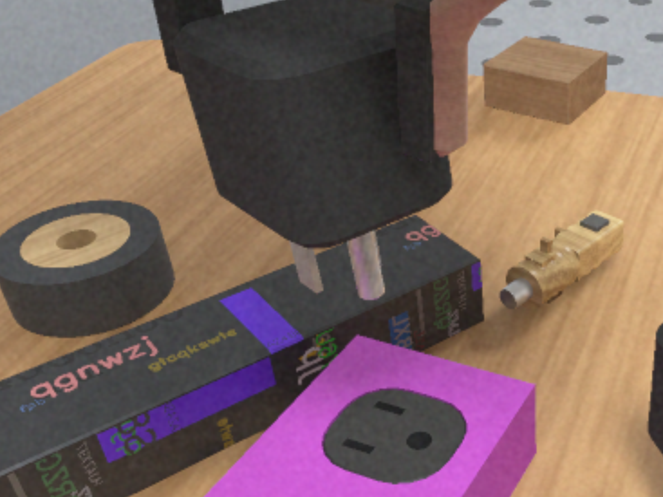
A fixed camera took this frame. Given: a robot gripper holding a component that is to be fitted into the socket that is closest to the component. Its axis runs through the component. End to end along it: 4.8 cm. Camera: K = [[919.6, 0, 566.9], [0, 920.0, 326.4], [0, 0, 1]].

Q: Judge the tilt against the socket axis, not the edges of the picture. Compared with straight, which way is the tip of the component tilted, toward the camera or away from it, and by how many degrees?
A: Toward the camera, 5°
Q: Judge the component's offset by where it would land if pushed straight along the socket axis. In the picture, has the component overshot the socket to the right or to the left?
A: It has overshot to the left.
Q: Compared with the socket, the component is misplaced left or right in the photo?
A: Left
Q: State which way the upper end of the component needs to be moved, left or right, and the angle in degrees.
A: Right, 3 degrees
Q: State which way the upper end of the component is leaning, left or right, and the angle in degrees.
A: Left, 3 degrees
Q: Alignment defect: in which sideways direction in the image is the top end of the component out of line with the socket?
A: Left
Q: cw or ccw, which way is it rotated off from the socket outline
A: cw
